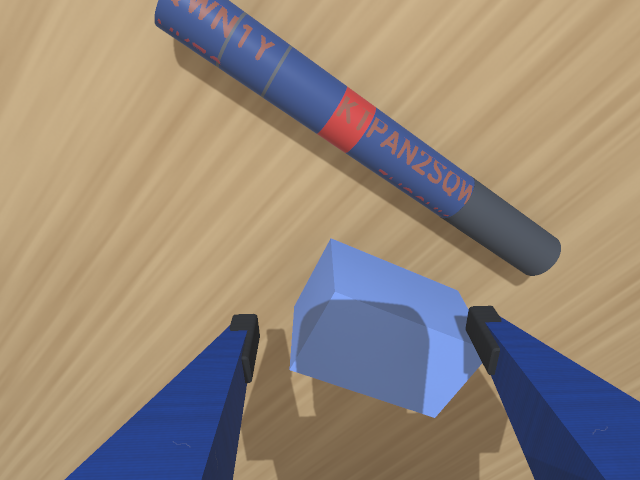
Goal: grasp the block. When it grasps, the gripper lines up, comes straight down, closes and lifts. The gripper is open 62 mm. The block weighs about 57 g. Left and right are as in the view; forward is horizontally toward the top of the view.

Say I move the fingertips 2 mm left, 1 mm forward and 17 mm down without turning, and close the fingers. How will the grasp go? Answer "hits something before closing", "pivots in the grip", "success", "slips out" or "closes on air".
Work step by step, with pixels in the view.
Open fingertips: (259, 289) and (444, 283)
Their height above the table: 18 mm
Way in: clear.
The fingers overlap it by 16 mm from their tips.
They meet a corner or a slope.
That's too steep for friction to hold.
Answer: slips out

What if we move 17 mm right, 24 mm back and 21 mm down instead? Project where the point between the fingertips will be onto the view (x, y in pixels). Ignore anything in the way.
(399, 336)

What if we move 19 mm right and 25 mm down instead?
(408, 276)

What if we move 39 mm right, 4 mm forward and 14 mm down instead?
(478, 282)

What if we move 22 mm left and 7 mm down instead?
(288, 307)

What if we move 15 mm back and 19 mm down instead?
(354, 320)
